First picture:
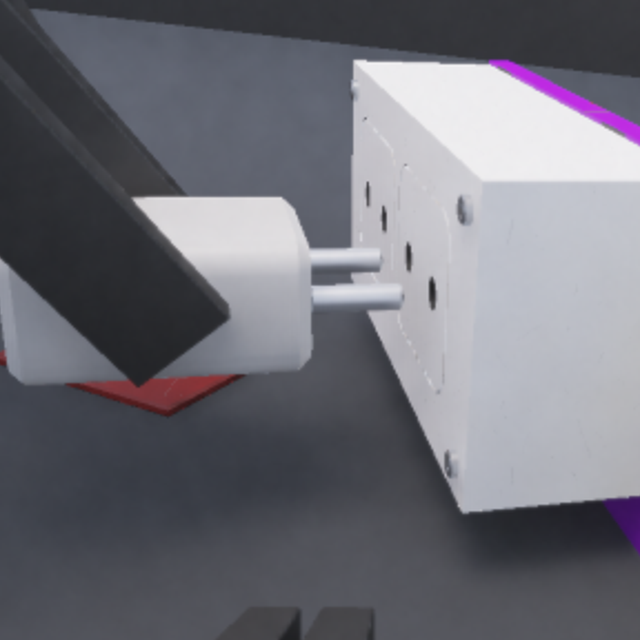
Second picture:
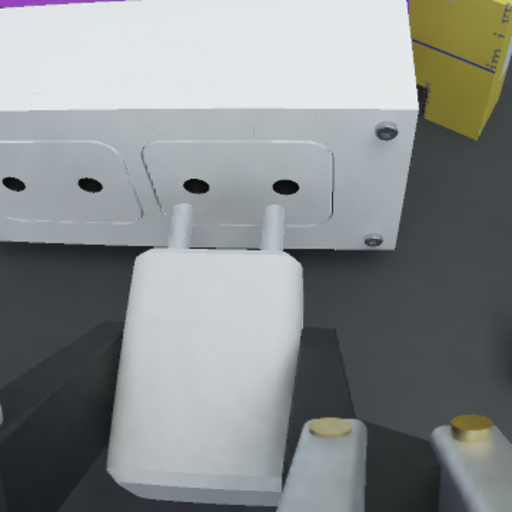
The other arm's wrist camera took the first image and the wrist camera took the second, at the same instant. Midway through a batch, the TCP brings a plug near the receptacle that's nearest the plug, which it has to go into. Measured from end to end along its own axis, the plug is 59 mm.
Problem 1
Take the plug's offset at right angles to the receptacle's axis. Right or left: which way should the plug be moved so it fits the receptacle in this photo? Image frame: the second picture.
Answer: right
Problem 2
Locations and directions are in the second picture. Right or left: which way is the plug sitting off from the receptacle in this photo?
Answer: left
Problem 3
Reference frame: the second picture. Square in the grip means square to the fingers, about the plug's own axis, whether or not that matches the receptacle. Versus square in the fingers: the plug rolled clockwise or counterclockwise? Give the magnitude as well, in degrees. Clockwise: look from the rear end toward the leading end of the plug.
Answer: 0°
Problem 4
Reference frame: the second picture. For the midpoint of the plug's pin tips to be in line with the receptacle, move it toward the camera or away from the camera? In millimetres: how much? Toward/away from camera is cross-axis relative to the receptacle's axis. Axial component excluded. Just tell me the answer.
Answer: toward, 1.6 mm
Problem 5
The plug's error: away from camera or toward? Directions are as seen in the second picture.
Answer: Away from the camera.
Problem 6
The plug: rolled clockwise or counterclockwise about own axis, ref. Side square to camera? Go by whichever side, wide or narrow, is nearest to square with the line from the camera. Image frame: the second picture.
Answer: counterclockwise
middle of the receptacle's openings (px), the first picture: [419, 274]
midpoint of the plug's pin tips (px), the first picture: [391, 277]
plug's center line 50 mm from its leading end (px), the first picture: [76, 286]
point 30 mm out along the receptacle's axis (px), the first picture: [237, 279]
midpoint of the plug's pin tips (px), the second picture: [228, 207]
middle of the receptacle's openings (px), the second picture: [240, 186]
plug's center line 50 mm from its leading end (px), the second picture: [208, 446]
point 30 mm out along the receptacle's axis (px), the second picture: [229, 318]
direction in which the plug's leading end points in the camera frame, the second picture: [0.00, -0.81, 0.59]
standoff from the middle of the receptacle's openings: 4.5 mm
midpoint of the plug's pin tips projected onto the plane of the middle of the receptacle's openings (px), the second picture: [230, 190]
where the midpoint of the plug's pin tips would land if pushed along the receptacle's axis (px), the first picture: [416, 276]
